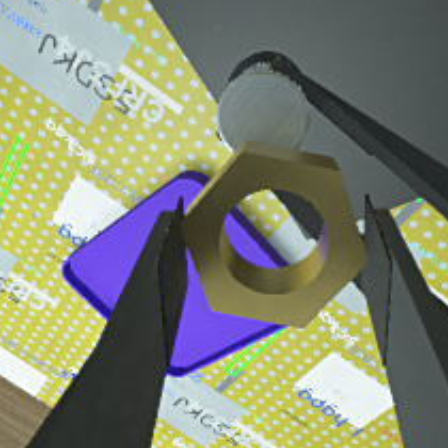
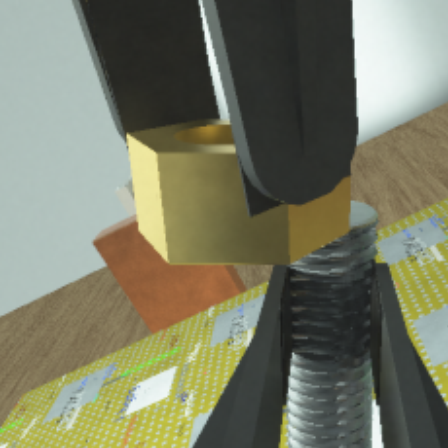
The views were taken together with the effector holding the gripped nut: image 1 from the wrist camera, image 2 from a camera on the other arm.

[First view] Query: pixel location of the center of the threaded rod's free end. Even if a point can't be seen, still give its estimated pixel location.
(262, 119)
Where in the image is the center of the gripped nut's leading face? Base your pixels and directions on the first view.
(274, 221)
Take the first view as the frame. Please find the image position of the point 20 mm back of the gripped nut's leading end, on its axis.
(274, 242)
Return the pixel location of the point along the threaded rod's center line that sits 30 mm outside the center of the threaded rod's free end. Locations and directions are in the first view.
(260, 133)
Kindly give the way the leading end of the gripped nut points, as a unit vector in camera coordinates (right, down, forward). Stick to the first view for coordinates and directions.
[0.03, -0.26, 0.96]
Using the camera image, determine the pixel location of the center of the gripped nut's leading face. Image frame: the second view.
(244, 232)
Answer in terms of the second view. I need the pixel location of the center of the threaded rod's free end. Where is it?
(329, 211)
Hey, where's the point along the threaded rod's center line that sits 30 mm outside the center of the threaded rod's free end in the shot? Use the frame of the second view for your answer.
(329, 78)
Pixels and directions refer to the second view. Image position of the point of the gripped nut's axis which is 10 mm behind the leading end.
(241, 185)
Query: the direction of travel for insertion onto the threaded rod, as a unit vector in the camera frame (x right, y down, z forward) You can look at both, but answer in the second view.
[0.00, 0.92, 0.40]
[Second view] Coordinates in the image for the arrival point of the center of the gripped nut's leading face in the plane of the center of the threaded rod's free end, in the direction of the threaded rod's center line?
(244, 236)
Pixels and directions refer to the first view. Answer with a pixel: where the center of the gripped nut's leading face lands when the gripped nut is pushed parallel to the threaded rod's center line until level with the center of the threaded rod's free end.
(274, 220)
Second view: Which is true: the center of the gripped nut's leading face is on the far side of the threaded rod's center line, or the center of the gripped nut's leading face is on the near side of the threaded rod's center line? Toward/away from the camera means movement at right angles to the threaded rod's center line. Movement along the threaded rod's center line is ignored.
near side
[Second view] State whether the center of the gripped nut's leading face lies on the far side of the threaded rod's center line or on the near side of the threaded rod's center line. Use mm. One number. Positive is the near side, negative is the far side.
17.8
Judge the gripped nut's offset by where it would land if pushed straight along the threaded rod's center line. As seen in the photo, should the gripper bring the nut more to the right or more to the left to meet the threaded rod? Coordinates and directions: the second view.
It should bring it more to the right.
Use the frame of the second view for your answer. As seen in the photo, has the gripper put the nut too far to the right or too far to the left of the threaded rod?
It has put it too far to the left.
